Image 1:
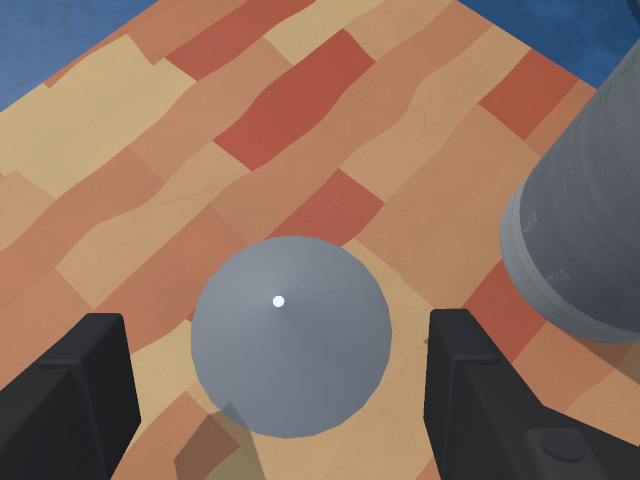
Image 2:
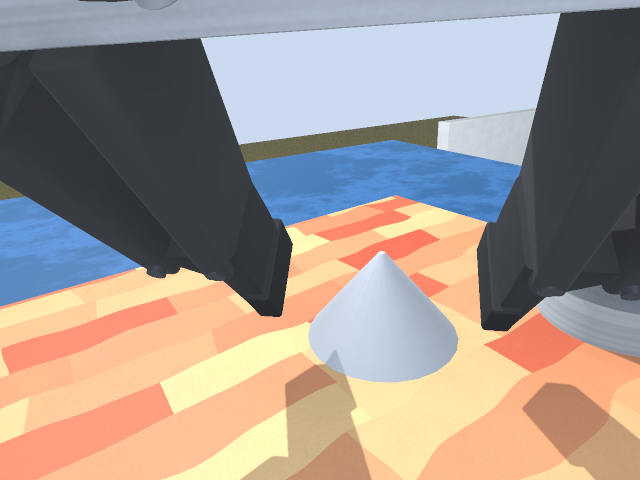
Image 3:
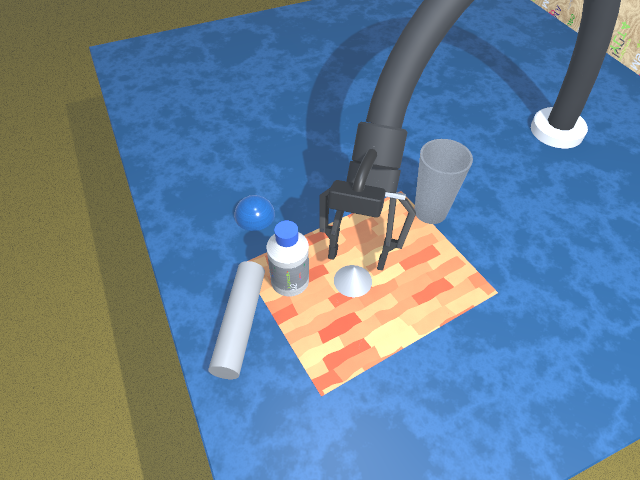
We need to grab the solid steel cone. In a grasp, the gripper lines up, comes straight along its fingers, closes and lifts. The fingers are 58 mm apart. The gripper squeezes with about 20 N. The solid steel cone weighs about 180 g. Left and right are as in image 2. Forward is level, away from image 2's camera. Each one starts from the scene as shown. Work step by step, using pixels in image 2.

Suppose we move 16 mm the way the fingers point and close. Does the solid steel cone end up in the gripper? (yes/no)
Open fingertips: [298, 295] and [470, 304]
Their height above the table: 14 mm
Way in: clear.
The fingers overlap it by 12 mm from their tips.
They meet a corner or a slope.
That's too steep for friction to hold.
Answer: no

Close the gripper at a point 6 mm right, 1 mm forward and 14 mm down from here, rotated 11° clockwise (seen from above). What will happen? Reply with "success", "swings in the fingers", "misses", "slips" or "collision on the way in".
Open fingertips: [314, 304] and [494, 335]
Their height above the table: 13 mm
Way in: clear.
The fingers overlap it by 8 mm from their tips.
They meet a corner or a slope.
That's too steep for friction to hold.
Answer: slips
